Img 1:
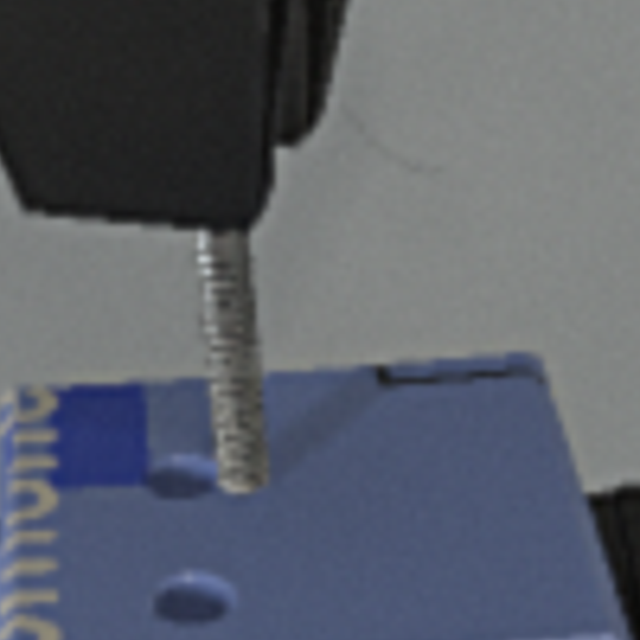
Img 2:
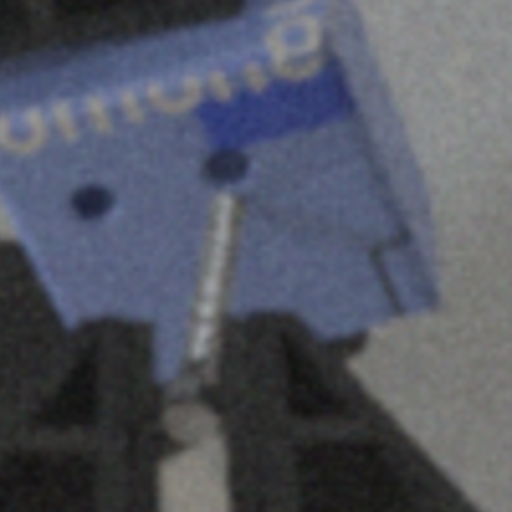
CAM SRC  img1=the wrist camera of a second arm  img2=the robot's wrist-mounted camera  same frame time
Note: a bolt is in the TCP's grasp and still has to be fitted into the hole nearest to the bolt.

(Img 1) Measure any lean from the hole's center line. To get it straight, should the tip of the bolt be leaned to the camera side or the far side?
Lean it 6° to the camera side.
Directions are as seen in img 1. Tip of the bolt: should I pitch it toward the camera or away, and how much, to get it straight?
Toward, 6°
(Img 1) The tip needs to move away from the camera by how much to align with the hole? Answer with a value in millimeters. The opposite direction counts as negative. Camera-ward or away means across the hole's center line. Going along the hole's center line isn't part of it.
1.1
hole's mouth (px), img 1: (181, 476)
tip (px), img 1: (244, 479)
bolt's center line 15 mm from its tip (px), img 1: (224, 263)
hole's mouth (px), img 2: (228, 169)
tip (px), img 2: (228, 205)
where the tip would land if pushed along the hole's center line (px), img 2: (228, 203)
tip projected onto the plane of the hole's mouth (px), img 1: (244, 483)
